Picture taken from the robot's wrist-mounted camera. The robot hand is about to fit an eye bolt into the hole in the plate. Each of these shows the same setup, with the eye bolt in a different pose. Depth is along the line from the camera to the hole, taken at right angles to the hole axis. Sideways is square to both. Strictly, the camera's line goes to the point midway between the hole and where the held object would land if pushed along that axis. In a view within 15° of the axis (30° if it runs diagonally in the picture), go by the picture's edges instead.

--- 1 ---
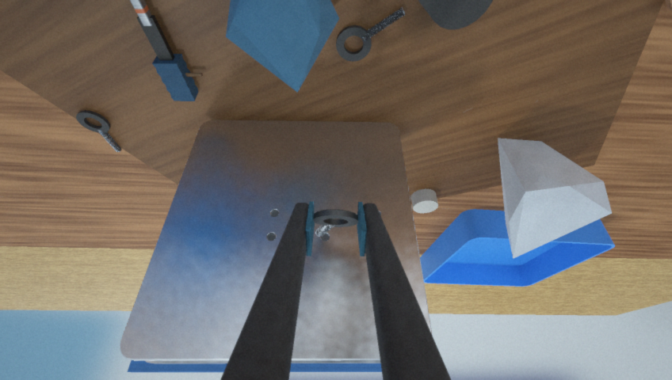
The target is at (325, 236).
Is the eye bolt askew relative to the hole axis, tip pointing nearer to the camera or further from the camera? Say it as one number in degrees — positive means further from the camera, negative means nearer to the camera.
+15
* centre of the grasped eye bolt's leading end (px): (319, 232)
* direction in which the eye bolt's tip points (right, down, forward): [-0.30, 0.33, 0.90]

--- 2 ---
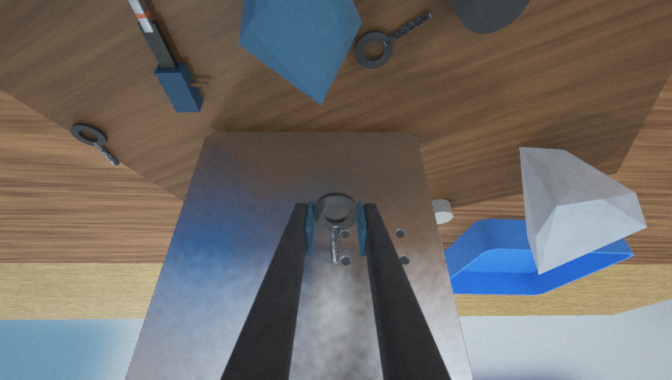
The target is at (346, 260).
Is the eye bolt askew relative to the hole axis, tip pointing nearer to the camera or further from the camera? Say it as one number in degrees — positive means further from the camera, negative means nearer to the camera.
-20
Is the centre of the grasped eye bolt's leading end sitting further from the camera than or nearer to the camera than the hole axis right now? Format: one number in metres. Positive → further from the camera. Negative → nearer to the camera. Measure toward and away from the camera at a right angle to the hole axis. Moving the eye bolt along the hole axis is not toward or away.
0.000
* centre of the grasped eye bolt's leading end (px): (335, 260)
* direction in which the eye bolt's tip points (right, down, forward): [-0.02, 0.82, 0.57]

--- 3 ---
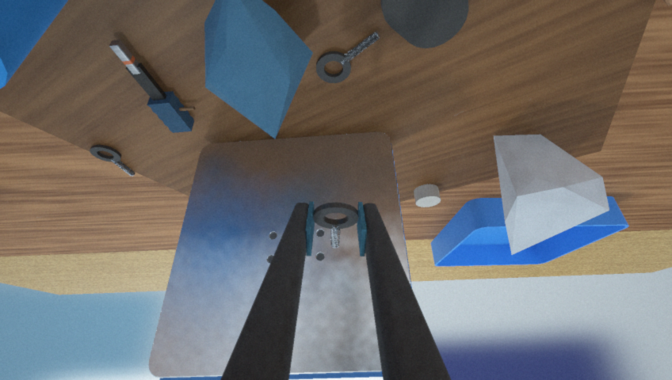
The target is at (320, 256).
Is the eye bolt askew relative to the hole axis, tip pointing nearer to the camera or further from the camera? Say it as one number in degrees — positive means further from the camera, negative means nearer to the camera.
-3
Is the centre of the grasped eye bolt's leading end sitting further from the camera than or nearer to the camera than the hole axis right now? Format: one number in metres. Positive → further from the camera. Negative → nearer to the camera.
-0.003
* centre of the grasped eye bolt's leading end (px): (335, 244)
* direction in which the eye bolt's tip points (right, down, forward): [-0.02, 0.56, 0.83]

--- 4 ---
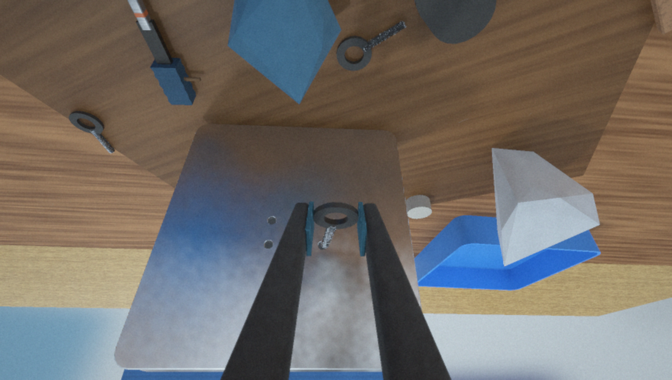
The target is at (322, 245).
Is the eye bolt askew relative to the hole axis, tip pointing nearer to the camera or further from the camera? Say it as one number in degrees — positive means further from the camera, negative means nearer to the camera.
0
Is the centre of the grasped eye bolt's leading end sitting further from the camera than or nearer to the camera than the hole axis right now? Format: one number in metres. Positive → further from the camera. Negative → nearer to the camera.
-0.003
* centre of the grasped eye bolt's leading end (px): (324, 244)
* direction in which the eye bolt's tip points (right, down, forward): [-0.20, 0.55, 0.81]

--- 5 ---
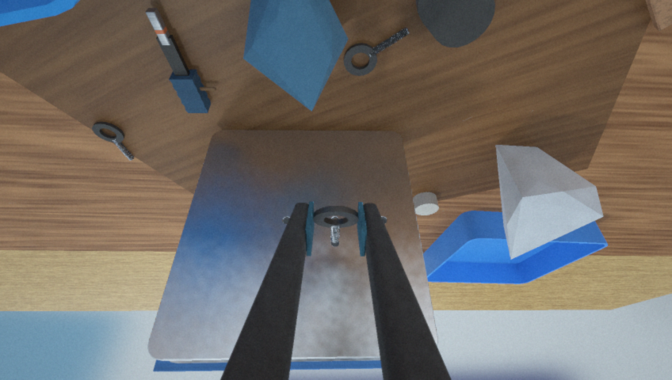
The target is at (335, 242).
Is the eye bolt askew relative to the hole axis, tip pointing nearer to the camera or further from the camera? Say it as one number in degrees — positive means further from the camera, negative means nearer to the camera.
+7
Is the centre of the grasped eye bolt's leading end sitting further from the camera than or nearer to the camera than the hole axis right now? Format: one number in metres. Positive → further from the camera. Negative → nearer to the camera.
-0.004
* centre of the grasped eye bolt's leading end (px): (334, 238)
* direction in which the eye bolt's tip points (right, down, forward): [-0.03, 0.45, 0.89]
